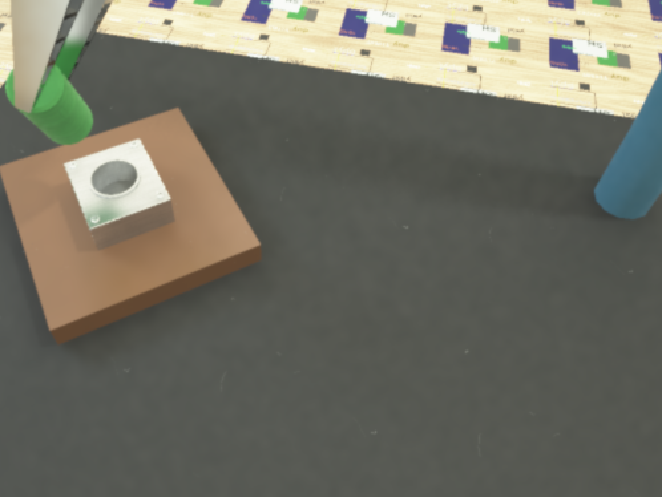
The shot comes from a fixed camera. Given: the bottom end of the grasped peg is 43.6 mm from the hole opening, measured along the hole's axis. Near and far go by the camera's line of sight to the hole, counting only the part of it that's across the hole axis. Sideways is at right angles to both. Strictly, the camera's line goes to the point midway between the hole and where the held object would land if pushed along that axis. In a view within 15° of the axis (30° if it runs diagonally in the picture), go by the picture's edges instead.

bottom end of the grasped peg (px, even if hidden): (69, 122)
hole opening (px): (114, 177)
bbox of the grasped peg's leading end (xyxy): [47, 101, 90, 142]
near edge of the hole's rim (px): (119, 193)
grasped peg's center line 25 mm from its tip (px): (57, 109)
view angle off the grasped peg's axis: 24 degrees
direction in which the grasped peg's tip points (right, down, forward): [-0.03, 0.16, 0.99]
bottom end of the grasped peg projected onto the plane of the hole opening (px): (85, 168)
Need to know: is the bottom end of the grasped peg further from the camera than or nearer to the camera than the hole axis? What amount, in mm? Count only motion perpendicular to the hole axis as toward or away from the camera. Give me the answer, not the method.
16.0 mm further
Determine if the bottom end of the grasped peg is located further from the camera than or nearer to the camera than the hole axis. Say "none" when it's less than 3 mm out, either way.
further
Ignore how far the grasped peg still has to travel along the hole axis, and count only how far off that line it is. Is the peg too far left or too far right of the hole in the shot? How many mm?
Left, 16.6 mm
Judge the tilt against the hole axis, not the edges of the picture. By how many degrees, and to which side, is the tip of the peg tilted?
9° to the right
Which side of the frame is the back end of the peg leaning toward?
Left
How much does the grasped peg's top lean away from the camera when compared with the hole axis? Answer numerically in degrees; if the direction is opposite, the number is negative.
-27
